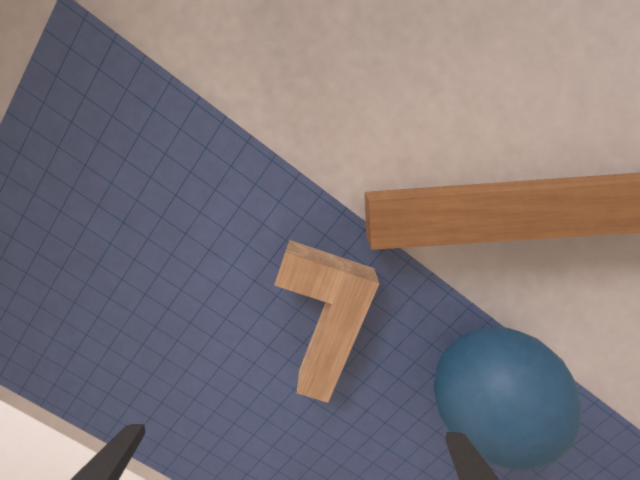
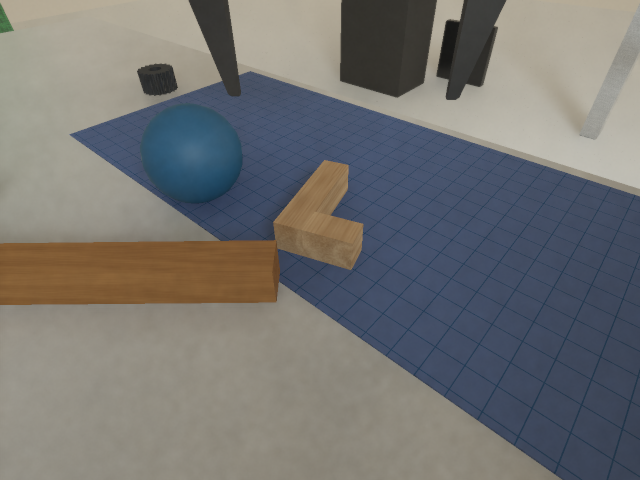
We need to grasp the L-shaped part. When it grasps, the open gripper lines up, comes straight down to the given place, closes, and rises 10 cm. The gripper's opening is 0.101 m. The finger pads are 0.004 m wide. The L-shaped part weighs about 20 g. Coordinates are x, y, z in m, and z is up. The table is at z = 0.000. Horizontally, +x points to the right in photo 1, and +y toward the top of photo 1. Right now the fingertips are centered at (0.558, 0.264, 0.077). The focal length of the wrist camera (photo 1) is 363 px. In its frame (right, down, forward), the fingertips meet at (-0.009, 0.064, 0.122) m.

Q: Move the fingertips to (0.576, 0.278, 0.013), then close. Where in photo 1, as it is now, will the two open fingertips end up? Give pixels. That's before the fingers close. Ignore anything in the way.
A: (240, 303) and (447, 307)

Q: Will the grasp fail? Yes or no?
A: No

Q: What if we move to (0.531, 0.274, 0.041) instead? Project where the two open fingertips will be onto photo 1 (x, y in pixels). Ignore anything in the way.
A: (120, 340) and (358, 345)

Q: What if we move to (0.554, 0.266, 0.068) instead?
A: (146, 404) and (427, 411)
